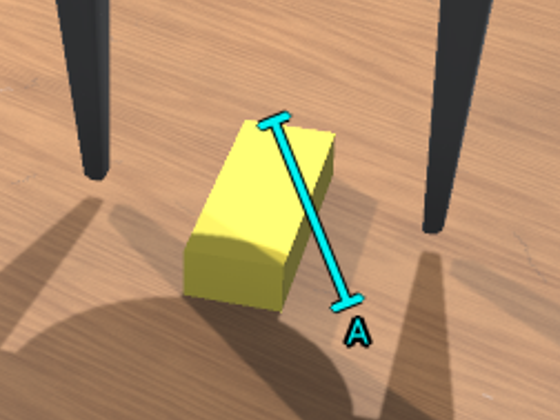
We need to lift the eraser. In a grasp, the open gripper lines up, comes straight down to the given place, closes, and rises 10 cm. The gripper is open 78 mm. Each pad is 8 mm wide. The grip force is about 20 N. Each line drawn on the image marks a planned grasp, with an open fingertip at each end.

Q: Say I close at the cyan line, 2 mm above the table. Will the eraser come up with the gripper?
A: No.
